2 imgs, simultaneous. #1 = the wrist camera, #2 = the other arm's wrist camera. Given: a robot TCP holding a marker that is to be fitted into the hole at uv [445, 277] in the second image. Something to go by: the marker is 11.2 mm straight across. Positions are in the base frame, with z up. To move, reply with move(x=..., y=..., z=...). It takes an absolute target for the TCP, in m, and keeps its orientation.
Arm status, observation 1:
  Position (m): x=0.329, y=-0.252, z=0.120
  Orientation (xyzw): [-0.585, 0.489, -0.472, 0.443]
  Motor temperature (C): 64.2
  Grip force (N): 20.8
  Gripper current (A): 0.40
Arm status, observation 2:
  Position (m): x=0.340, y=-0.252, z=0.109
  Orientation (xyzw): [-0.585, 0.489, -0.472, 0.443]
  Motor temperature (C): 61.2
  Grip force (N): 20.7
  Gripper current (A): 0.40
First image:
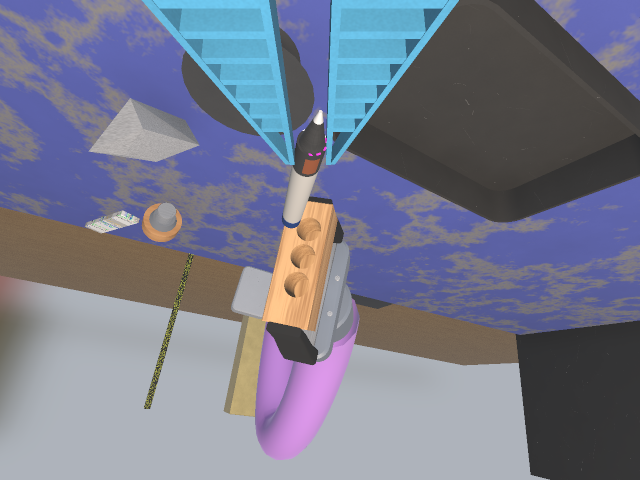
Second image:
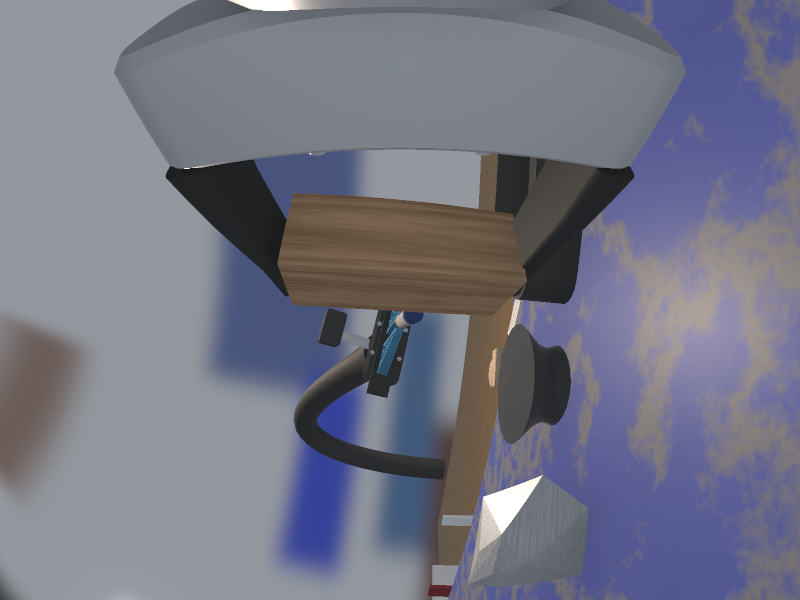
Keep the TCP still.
move(x=0.340, y=-0.252, z=0.109)
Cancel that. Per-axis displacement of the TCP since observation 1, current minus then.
x=0.011, y=0.000, z=-0.011
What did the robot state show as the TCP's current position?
x=0.340, y=-0.252, z=0.109
